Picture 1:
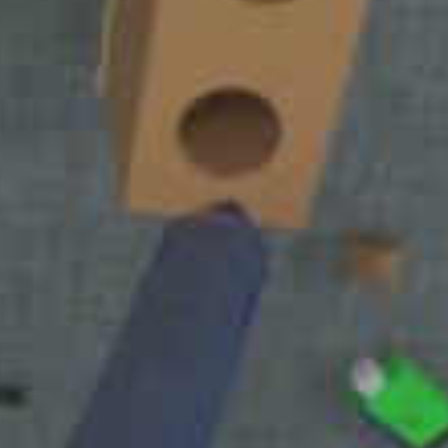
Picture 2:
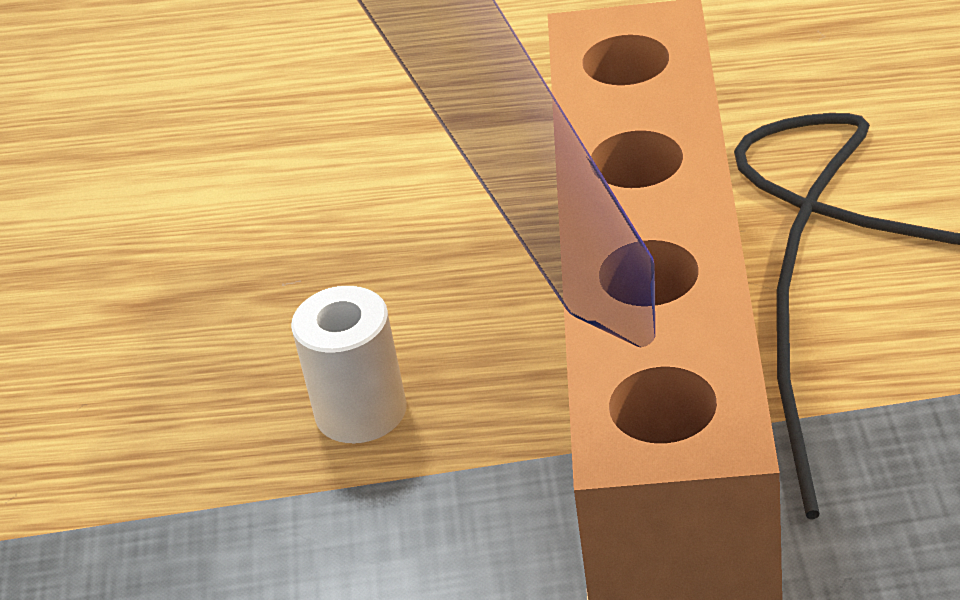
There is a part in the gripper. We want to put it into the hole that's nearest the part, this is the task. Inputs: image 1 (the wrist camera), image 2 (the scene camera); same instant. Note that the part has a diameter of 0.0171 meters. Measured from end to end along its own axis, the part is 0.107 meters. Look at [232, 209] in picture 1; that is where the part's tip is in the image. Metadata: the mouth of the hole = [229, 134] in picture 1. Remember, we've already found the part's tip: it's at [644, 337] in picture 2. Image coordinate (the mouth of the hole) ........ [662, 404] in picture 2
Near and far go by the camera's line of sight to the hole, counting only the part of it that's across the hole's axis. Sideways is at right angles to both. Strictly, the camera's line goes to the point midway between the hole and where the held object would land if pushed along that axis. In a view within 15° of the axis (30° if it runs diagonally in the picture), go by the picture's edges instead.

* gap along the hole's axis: 21 mm
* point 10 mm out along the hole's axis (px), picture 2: [659, 365]
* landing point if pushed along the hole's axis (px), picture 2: [651, 421]
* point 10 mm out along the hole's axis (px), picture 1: [239, 160]
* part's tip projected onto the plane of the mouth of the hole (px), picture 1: [213, 151]
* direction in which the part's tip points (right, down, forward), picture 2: [0.45, 0.63, 0.63]
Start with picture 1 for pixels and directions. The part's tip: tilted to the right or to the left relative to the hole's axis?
right
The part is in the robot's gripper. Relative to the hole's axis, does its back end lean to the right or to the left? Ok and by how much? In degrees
left, 19°
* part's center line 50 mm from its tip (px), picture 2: [517, 140]
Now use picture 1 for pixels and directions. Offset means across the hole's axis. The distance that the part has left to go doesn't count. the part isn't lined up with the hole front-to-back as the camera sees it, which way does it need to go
forward, toward the camera
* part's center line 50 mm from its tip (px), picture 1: [162, 392]
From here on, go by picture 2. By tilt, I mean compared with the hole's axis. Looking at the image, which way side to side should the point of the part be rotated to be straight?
Left
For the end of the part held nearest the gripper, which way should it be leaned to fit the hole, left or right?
right
